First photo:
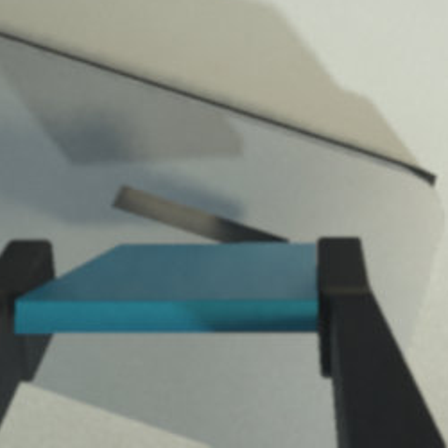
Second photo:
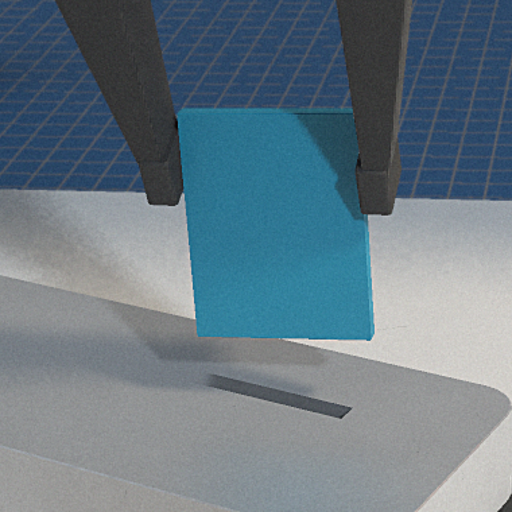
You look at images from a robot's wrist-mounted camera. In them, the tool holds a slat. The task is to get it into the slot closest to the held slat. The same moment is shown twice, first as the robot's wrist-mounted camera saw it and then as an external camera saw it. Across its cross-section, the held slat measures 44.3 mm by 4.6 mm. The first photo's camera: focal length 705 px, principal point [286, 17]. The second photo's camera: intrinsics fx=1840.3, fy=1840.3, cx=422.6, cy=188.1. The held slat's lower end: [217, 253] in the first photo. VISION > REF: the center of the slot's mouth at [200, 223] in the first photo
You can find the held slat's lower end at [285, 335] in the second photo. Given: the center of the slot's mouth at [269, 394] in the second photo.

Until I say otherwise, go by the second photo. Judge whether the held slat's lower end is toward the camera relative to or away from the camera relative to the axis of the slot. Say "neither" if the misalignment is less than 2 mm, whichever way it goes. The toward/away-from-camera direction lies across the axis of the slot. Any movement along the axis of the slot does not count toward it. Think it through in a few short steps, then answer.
Leading end at [285, 335], slot at [269, 394]
Gap along the axis ≈ 19.0 mm
Pushed straight in, it lands at [289, 402]
Its miss has a component of 9.5 px toward the camera
Scale that way ≈ 1.91 px/mm
Offset = 9.5 / 1.91 = 5.0 mm
=> Toward
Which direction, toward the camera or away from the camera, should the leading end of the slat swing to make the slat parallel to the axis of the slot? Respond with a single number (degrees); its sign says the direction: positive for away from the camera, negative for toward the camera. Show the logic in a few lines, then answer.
Leading end at [285, 335]
50 mm back along its center line: [271, 143]
If it were straight, that would be at [275, 148]
The difference has a component of 5.1 px away from the camera
At about 1.5 px/mm, that's 5.1 / 1.5 = 3.4 mm
Its tail end leans asin(3.4 / 50) = 4° that way, so its leading end points toward the camera
=> 4
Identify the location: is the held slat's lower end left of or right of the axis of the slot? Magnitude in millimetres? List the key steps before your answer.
Leading end at [285, 335], slot at [269, 394]
Gap along the axis ≈ 19.0 mm
Pushed straight in, it lands at [289, 402]
Its miss has a component of 19.9 px right
Scale that way ≈ 3.95 px/mm
Offset = 19.9 / 3.95 = 5.0 mm
=> 5.0 mm right
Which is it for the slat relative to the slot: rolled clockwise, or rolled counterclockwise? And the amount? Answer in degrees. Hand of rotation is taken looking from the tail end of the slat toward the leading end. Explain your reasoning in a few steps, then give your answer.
Across its leading end, its midline runs from [199, 333] to [373, 337]
Matched to the slot, that would run from [211, 322] to [363, 348]
So it's rolled about 18° counterclockwise
=> 18° counterclockwise
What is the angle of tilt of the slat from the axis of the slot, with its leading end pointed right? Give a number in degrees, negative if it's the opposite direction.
1
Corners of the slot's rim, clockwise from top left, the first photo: [119, 183], [290, 239], [282, 263], [111, 206]
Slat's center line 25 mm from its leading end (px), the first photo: [200, 274]
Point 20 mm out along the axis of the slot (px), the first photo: [189, 238]
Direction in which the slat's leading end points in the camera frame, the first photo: [0.03, 0.17, 0.98]
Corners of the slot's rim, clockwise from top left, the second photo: [187, 381], [200, 371], [353, 407], [341, 418]
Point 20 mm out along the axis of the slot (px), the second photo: [264, 324]
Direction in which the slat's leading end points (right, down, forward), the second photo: [0.05, 0.95, 0.32]
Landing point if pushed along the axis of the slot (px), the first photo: [224, 237]
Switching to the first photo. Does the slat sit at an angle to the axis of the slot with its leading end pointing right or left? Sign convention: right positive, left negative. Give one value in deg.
2
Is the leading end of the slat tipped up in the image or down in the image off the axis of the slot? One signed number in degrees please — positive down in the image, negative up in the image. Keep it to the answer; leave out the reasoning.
4
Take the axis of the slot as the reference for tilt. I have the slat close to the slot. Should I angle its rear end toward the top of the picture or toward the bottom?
Bottom
